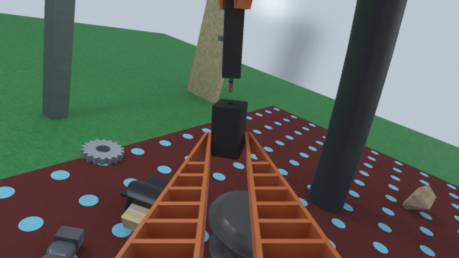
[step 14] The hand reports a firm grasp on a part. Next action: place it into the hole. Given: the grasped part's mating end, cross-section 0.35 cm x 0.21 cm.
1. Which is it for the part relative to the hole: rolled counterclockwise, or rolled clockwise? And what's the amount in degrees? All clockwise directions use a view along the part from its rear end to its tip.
Hard to tell from this view: somewhere between 25 deg clockwise and 37 deg counterclockwise. I'd look again from closer, or from another side.

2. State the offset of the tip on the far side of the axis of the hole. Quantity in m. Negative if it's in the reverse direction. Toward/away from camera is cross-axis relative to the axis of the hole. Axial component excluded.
-0.0013

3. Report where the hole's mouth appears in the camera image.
x=230, y=103

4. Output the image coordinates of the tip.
x=230, y=91

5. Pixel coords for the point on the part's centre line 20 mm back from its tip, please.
x=232, y=48

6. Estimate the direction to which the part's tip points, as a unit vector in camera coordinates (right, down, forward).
[-0.05, 0.94, 0.33]

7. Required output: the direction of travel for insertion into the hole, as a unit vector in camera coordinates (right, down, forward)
[-0.05, 0.94, 0.34]

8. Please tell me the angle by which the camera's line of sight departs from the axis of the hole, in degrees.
76

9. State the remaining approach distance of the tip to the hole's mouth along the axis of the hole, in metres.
0.0060 m

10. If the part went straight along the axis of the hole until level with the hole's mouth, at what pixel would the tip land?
x=229, y=104
